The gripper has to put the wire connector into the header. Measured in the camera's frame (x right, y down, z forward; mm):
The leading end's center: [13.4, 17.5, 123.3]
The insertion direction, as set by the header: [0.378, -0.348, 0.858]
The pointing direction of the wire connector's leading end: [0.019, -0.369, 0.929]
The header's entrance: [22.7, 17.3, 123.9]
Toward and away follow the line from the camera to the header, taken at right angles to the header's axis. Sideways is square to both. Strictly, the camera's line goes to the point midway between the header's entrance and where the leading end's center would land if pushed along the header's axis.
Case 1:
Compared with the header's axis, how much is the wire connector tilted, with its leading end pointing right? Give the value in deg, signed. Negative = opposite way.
-19

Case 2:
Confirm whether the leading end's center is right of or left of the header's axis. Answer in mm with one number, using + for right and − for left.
-7.8

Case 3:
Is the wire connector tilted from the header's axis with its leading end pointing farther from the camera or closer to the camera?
farther
